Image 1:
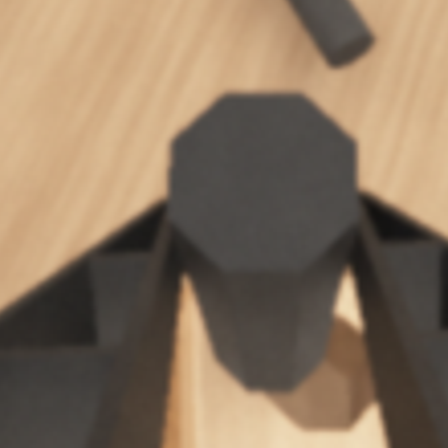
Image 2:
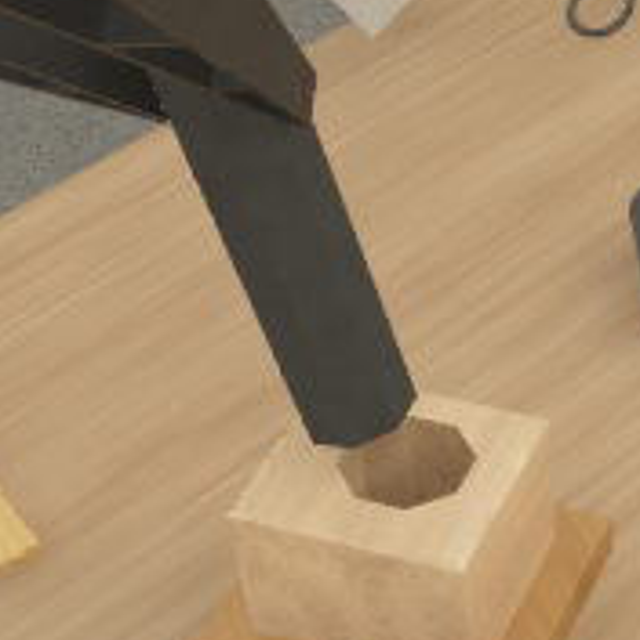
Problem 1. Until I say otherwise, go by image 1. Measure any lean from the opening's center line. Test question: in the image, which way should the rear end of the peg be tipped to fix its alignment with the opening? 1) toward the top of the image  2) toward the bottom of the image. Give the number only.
1
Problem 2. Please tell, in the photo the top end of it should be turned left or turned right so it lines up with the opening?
right
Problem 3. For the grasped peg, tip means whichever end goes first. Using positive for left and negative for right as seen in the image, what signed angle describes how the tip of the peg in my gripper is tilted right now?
-10°
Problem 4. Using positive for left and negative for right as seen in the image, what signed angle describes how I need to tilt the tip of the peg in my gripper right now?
10°
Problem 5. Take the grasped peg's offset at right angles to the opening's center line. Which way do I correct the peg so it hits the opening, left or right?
right
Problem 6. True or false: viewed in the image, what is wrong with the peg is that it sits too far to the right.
False
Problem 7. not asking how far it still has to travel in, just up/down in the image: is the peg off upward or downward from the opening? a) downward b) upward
b
